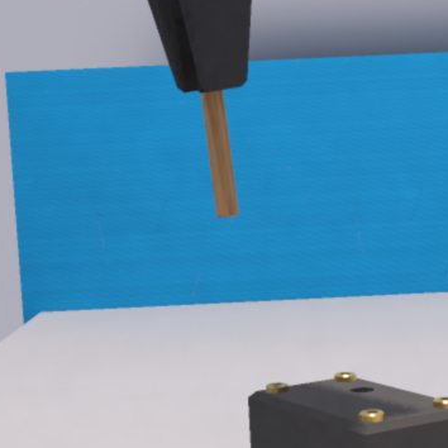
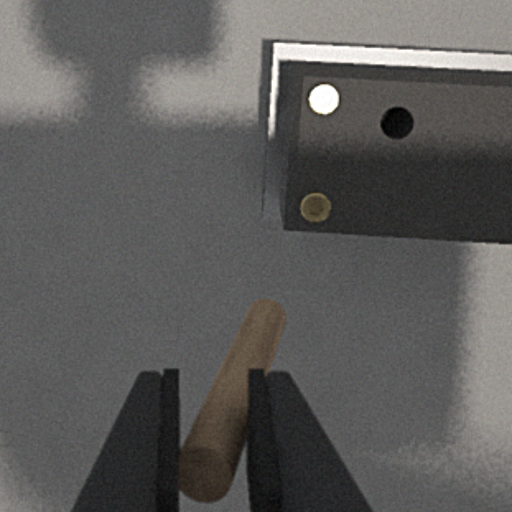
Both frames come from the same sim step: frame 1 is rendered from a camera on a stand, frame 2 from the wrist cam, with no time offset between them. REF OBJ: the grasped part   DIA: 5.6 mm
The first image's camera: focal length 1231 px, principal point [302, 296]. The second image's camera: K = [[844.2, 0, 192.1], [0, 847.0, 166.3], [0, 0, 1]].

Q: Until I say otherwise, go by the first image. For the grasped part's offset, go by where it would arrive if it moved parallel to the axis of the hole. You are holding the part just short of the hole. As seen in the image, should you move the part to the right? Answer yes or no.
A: Yes
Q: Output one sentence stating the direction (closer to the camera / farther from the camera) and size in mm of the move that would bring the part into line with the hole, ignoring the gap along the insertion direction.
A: Move it 9 mm closer to the camera.
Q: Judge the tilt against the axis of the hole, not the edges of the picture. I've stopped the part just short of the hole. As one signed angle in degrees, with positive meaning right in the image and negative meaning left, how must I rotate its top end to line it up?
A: 5°
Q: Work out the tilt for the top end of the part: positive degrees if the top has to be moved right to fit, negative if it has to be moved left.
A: +5°
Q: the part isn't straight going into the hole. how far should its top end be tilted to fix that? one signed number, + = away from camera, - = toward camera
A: -8°
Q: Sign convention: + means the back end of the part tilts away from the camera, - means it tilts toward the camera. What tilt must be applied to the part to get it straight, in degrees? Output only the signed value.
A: -8
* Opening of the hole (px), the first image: [362, 389]
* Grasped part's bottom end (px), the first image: [227, 216]
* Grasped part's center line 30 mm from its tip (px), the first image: [212, 97]
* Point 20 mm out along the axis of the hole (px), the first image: [359, 310]
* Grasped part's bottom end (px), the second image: [266, 317]
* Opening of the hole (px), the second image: [397, 123]
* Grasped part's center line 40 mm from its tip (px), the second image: [206, 464]
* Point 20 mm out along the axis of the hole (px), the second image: [418, 139]
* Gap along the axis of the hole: 44 mm
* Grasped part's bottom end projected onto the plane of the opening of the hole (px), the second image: [261, 235]
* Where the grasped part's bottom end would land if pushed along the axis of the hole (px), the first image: [237, 388]
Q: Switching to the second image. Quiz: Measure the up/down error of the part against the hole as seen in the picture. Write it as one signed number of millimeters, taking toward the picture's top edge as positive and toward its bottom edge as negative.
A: -22 mm
